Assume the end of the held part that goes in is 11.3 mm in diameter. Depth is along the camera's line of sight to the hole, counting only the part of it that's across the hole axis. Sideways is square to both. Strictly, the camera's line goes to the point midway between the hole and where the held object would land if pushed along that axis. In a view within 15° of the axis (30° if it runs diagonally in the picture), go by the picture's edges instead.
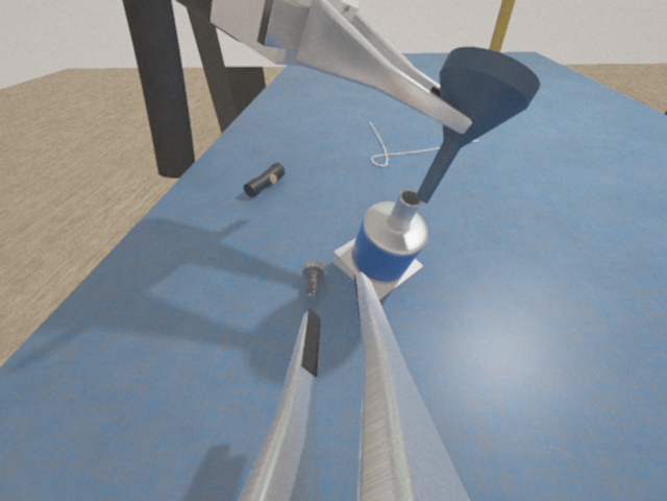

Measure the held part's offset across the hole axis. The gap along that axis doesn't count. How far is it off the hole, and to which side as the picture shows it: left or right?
6.6 mm to the right
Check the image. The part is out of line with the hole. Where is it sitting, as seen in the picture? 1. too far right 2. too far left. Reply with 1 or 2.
1
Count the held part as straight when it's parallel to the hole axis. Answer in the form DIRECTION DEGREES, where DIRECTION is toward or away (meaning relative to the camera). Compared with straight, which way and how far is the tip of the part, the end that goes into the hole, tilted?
toward 37
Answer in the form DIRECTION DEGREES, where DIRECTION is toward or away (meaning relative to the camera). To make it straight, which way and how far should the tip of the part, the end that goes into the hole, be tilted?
away 37
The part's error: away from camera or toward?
Toward the camera.
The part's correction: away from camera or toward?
Away from the camera.
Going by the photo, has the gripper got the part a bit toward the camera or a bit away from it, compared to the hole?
A bit toward the camera, 4.6 mm.
